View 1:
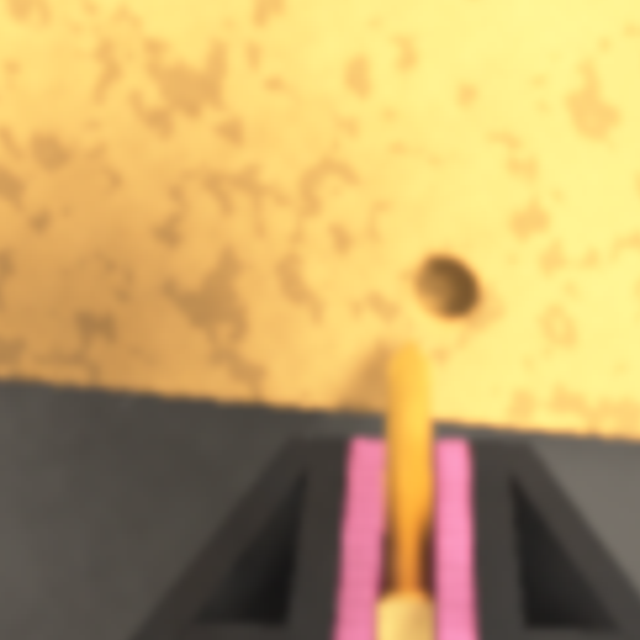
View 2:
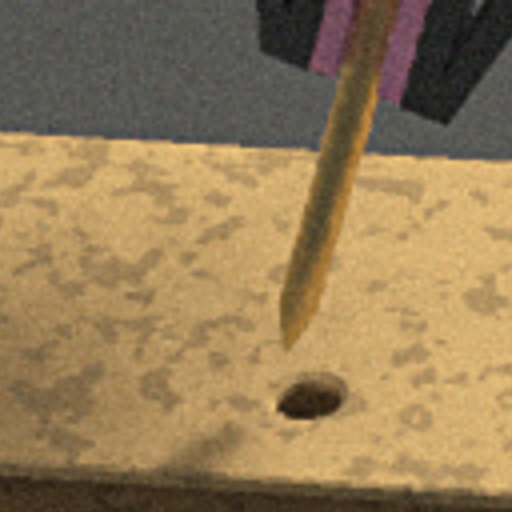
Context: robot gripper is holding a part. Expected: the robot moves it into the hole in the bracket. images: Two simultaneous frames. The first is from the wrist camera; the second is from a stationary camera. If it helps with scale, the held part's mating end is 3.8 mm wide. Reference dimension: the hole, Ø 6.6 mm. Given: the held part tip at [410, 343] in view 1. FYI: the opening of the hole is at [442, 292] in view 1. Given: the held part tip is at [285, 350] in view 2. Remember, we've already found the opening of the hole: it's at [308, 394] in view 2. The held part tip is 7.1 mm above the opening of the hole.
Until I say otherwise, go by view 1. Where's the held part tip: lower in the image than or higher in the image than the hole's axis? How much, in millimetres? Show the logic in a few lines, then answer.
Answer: Leading end at [410, 343], hole at [442, 292]
Gap along the axis ≈ 7.1 mm
Pushed straight in, it lands at [435, 316]
Its miss has a component of 25.1 px toward the bottom of the picture
Scale that way ≈ 9.85 px/mm
Offset = 25.1 / 9.85 = 2.5 mm
=> 2.5 mm lower
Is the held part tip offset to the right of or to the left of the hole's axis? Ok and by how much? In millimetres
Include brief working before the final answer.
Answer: Leading end at [410, 343], hole at [442, 292]
Gap along the axis ≈ 7.1 mm
Pushed straight in, it lands at [435, 316]
Its miss has a component of 7.2 px left
Scale that way ≈ 9.98 px/mm
Offset = 7.2 / 9.98 = 0.7 mm
=> 0.7 mm left
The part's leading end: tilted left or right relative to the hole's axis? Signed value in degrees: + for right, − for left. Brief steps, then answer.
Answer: Leading end at [410, 343]
50 mm back along its center line: [405, 631]
If it were straight, that would be at [170, 604]
The difference has a component of 223.2 px right
At about 13.57 px/mm, that's 223.2 / 13.57 = 16.4 mm
Its tail end leans asin(16.4 / 50) = 19° that way, so its leading end points left
=> -19
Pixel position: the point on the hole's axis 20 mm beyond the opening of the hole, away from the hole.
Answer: [368, 371]
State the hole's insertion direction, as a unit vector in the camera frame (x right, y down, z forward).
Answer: [0.33, -0.47, 0.82]
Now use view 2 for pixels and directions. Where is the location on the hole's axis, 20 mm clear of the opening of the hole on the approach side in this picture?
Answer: [284, 223]
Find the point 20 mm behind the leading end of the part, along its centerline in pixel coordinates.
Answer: [330, 191]
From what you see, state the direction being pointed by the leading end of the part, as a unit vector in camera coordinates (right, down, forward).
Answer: [-0.32, 0.61, 0.72]
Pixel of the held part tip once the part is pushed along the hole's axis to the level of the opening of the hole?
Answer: [294, 409]
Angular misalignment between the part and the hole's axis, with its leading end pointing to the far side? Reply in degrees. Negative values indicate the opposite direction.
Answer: 7
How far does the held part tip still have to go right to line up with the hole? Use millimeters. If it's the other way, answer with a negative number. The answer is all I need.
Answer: 1.6
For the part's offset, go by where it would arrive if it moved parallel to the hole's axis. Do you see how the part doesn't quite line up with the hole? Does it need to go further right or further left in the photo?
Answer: It needs to go further right.
